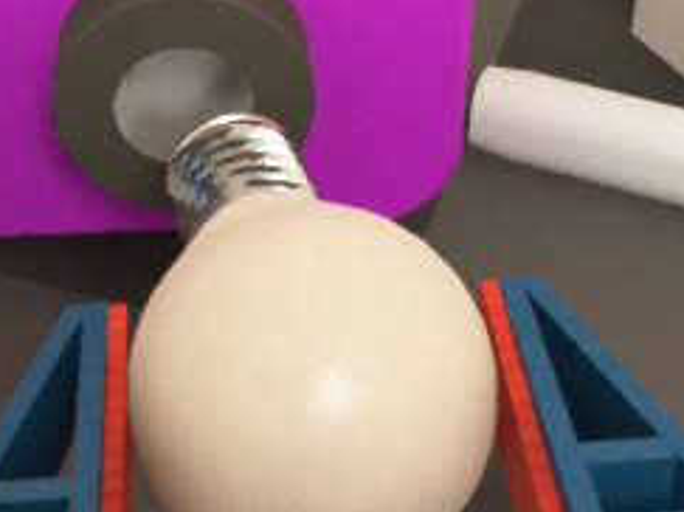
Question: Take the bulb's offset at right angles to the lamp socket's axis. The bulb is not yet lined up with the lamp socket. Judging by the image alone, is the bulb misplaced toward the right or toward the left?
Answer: Toward the right

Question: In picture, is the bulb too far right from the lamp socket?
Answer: Yes

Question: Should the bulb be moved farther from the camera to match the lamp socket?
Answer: No

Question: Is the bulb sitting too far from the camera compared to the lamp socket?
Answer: Yes

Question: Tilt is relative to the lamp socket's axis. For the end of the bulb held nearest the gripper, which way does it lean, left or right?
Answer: right

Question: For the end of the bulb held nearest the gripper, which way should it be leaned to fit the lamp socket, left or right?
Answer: left

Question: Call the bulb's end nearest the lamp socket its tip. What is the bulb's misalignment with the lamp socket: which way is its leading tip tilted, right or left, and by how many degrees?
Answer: Left, 10 degrees
